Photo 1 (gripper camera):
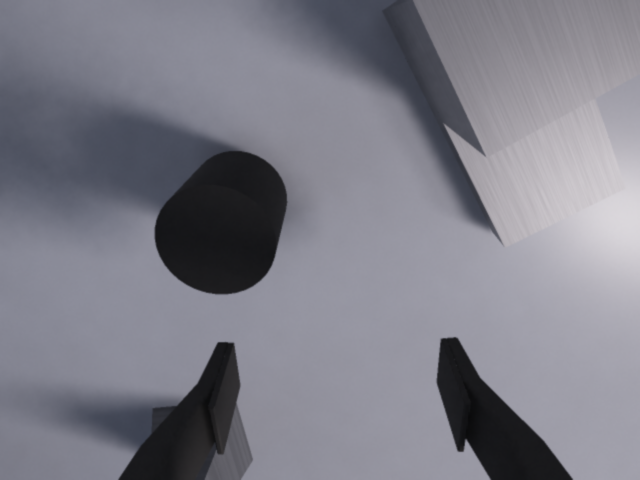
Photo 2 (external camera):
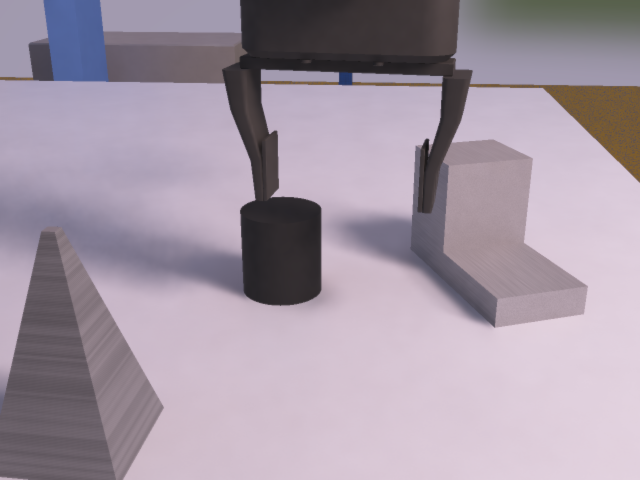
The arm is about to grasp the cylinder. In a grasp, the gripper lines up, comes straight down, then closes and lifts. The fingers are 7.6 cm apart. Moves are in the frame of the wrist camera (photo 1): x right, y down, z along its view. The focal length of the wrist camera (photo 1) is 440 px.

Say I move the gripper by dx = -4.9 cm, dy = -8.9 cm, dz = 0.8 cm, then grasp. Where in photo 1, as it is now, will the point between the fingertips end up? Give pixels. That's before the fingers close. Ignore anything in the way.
[214, 131]

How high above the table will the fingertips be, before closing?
2.8 cm

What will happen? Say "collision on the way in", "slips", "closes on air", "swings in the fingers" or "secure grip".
closes on air

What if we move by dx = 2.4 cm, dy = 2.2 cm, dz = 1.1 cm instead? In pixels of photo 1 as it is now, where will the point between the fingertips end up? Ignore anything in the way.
[395, 409]

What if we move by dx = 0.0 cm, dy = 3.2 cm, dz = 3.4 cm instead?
[334, 410]

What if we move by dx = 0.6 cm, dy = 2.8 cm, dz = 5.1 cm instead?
[344, 390]

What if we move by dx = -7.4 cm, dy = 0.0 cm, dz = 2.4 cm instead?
[164, 346]

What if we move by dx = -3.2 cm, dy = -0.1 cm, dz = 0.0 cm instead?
[253, 360]

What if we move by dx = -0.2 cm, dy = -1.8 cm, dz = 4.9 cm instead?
[328, 298]

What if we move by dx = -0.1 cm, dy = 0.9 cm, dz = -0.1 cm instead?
[335, 385]

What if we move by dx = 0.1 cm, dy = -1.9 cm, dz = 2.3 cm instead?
[336, 303]
